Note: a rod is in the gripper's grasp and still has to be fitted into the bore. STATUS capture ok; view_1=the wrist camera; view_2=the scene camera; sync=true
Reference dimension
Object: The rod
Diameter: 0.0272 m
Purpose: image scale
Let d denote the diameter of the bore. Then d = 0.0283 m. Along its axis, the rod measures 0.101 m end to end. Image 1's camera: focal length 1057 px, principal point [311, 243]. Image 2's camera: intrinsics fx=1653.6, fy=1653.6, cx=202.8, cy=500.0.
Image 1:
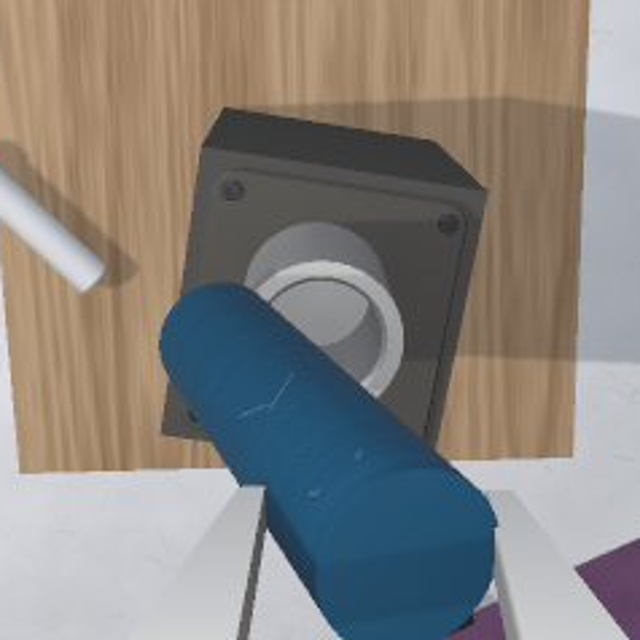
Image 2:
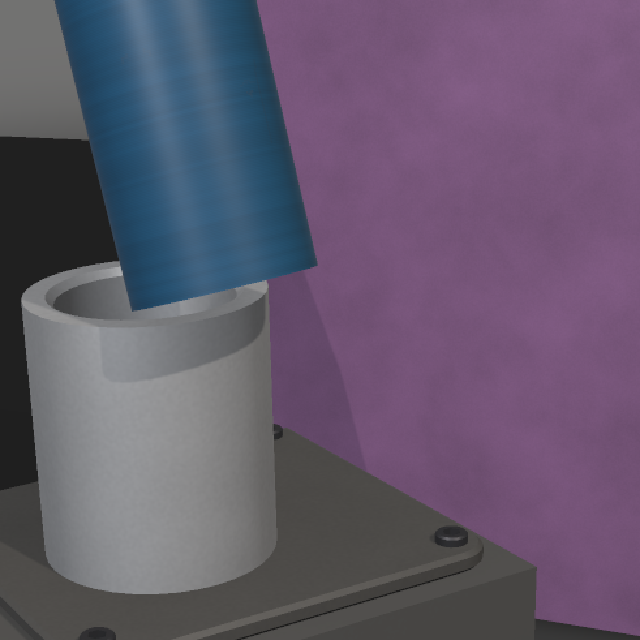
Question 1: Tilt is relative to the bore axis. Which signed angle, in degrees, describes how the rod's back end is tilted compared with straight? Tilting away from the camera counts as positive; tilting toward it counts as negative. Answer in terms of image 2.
+15°
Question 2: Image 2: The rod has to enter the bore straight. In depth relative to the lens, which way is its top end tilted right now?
Away from the lens
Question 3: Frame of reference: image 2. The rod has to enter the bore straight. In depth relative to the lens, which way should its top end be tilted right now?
Toward the lens
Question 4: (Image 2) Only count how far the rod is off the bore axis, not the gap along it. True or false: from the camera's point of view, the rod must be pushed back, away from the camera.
True
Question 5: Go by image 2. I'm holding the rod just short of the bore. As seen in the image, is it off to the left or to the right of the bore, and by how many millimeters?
To the right, 11.8 mm
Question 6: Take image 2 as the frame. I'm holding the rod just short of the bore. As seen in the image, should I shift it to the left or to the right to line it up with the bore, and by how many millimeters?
To the left, 11.8 mm
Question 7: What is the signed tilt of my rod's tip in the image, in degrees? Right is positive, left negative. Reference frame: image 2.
11°
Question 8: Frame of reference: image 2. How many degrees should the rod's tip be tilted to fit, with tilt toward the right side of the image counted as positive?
-11°
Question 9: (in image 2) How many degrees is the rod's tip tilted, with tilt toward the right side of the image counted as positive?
11°
